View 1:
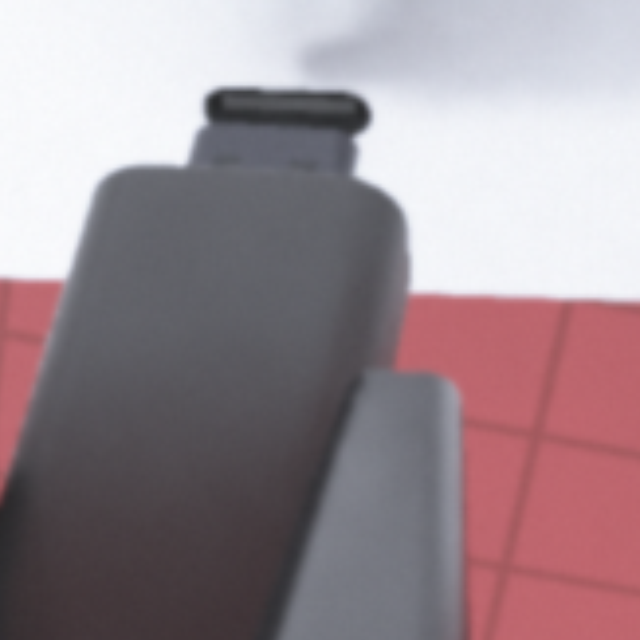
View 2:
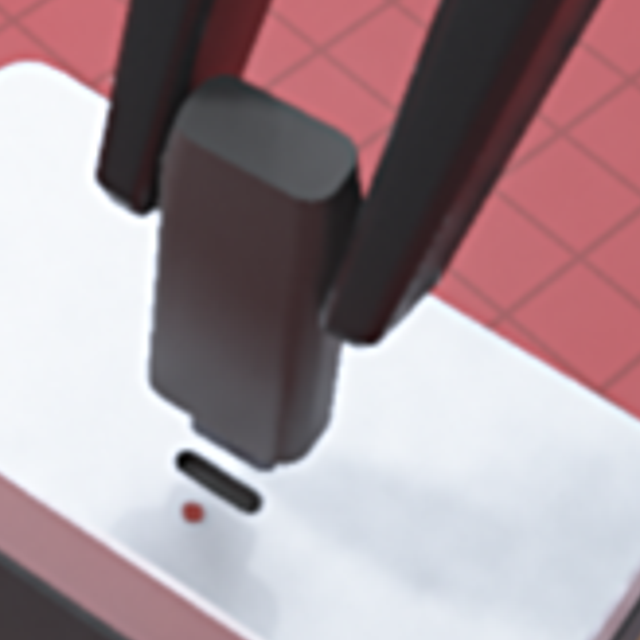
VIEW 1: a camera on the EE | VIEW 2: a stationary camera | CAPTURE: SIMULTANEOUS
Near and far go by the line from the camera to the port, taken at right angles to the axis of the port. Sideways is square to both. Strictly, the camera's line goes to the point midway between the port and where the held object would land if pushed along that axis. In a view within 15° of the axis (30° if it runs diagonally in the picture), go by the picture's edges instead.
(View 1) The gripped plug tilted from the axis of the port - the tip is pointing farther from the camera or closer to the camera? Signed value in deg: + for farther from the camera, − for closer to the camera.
-6
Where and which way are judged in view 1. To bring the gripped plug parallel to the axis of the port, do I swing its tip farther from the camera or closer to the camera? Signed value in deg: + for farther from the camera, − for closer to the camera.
+6
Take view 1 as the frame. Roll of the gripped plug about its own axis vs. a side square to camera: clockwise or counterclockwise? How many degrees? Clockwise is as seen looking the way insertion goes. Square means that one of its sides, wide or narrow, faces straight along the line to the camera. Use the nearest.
counterclockwise, 16°
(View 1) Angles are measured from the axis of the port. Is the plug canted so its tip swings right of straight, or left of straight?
Right
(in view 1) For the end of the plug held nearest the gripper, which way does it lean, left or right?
left
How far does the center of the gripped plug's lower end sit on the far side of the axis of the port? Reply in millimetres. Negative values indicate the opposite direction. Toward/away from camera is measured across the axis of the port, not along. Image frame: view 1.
-1
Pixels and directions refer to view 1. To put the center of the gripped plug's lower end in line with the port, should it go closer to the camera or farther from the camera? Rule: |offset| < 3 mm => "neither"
neither
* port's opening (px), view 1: (287, 112)
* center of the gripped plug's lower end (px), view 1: (277, 143)
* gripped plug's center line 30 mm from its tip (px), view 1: (172, 563)
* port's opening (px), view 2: (218, 481)
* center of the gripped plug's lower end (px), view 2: (233, 444)
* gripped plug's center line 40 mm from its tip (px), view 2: (265, 157)
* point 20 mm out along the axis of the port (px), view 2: (256, 340)
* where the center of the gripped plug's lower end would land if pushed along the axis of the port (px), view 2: (225, 474)
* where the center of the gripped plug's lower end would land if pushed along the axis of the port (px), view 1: (286, 95)
